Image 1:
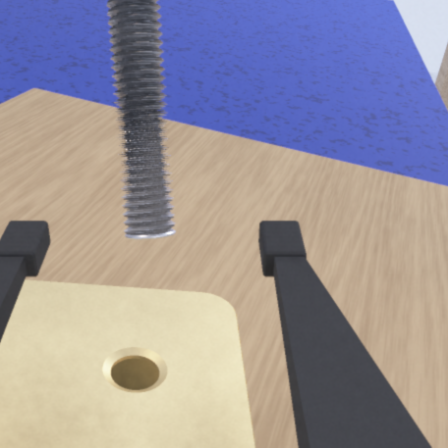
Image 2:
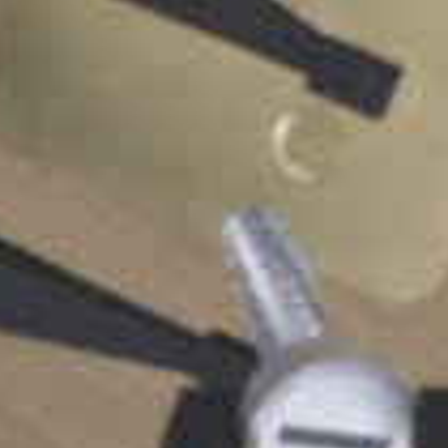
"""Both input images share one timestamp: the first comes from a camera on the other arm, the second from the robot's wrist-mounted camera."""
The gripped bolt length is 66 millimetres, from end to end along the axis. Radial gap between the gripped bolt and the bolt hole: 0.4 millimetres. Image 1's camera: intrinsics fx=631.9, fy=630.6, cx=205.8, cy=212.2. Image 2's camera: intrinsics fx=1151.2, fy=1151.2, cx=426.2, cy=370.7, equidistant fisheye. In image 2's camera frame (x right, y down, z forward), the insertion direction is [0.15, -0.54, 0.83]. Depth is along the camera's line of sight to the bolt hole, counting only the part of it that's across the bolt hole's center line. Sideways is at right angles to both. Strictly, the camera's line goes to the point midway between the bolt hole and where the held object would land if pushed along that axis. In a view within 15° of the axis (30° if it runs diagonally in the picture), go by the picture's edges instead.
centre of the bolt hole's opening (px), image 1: (135, 368)
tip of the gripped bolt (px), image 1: (150, 235)
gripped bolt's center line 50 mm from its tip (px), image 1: (133, 11)
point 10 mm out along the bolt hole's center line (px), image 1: (138, 339)
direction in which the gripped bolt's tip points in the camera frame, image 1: [0.06, 0.99, 0.10]
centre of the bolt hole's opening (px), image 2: (312, 145)
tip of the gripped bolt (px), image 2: (252, 232)
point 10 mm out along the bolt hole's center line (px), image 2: (300, 163)
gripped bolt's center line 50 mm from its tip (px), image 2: (310, 378)
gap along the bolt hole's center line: 41.4 mm
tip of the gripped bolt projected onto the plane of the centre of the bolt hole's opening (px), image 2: (307, 145)
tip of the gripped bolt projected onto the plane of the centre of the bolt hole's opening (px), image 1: (137, 371)
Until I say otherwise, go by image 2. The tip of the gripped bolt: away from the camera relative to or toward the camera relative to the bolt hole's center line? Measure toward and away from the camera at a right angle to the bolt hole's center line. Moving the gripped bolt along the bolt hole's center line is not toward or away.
away
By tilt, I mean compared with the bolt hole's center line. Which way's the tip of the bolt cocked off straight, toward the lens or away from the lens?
Away
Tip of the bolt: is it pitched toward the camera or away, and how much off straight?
Away, 15°
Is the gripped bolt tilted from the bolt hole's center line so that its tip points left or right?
left
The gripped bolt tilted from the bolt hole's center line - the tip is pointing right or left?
left
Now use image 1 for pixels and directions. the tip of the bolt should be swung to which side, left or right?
left
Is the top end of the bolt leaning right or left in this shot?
Left.
